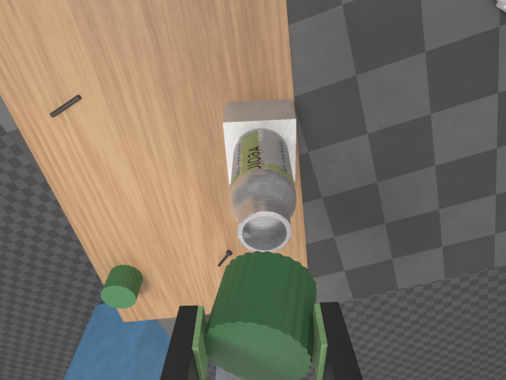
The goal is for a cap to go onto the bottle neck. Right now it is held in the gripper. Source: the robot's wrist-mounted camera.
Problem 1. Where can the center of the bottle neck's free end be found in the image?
(264, 233)
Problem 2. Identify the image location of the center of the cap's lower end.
(269, 284)
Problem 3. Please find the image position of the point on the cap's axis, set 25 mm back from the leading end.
(258, 341)
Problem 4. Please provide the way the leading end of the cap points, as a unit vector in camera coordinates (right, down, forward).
[0.19, -0.59, 0.78]
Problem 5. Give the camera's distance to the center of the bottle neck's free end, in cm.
20.0 cm
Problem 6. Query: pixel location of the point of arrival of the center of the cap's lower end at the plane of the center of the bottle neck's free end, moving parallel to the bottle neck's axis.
(265, 206)
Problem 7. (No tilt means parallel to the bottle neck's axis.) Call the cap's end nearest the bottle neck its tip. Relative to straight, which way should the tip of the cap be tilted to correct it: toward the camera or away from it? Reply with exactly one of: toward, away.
away
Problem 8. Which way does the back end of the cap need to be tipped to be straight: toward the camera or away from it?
The back end needs to be tipped toward the camera.
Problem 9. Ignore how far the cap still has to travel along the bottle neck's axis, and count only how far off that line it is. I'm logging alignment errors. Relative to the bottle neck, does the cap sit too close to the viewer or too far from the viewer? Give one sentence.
It sits too close to the viewer.
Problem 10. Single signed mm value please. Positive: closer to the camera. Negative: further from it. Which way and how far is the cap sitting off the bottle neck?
19
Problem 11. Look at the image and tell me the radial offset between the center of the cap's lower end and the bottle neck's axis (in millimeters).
19 mm
